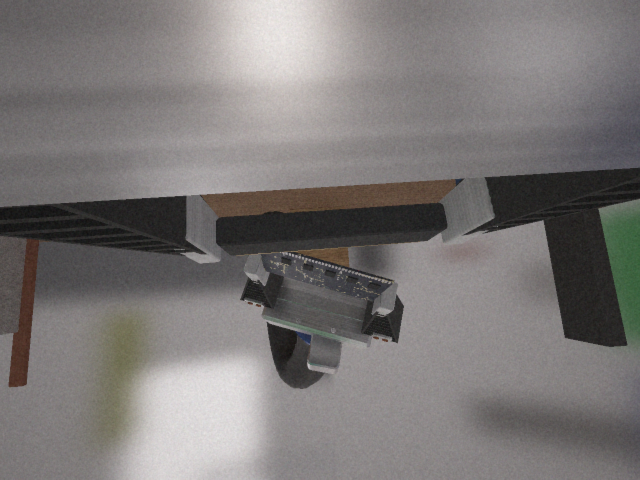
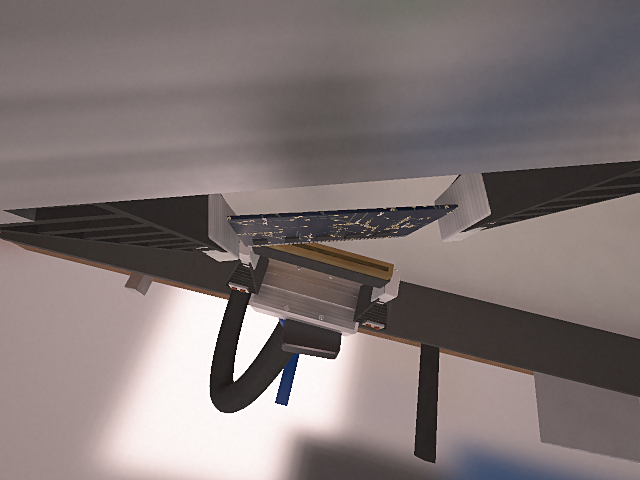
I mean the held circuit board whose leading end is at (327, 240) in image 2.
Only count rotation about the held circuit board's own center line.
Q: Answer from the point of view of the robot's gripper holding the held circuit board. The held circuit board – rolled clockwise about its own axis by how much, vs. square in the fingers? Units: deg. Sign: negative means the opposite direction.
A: 0
